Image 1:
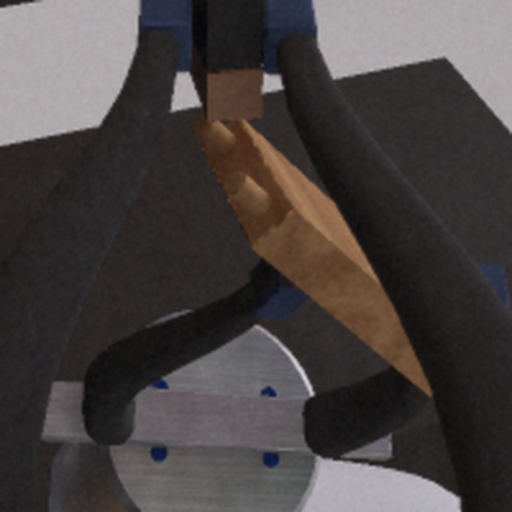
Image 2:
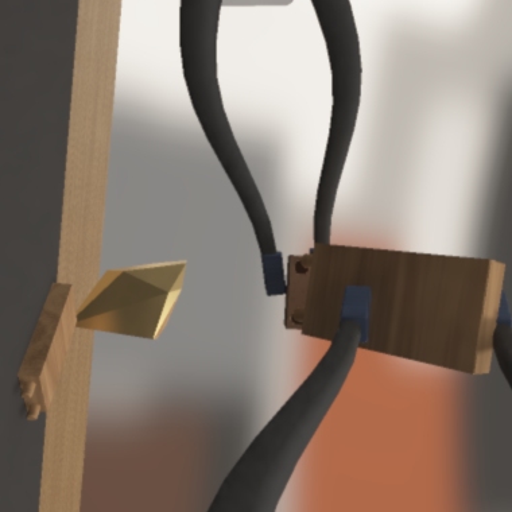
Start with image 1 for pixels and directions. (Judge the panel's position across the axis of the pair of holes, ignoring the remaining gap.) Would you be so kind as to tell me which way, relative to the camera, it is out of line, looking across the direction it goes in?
Toward the camera
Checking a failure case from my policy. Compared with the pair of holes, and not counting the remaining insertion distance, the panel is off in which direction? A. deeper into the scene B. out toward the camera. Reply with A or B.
B
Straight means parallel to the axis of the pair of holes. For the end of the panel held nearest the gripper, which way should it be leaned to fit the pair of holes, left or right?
left
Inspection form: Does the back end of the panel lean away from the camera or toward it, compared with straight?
The back end leans 13° away from the camera.
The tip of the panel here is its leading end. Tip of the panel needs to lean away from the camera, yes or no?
Yes
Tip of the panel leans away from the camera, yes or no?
No
